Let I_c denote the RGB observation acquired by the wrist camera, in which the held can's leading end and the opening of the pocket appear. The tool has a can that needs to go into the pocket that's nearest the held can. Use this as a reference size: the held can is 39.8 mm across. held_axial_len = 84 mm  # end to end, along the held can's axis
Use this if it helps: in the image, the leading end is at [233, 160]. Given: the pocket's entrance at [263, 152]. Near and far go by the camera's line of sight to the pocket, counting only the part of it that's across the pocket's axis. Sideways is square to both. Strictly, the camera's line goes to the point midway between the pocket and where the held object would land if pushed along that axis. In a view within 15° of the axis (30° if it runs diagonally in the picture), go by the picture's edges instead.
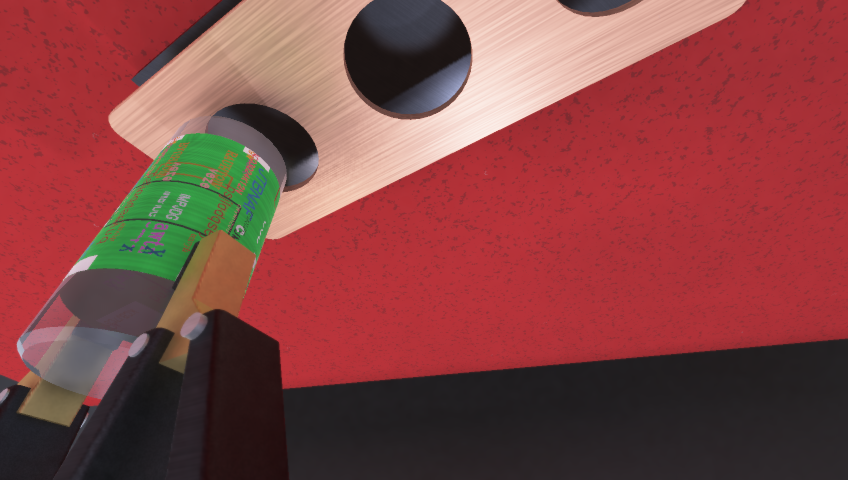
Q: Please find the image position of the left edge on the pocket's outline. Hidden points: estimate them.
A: [205, 127]

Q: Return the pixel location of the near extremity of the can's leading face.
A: [246, 125]

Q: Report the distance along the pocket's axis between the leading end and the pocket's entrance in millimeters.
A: 11 mm

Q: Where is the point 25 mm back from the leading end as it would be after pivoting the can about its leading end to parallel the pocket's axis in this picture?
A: [212, 207]

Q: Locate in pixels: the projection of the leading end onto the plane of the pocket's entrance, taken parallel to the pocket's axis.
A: [241, 143]

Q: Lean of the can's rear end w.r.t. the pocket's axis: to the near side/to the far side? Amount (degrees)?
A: 0 degrees

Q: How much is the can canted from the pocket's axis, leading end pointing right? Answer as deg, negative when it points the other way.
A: 2

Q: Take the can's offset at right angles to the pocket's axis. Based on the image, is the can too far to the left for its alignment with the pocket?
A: Yes
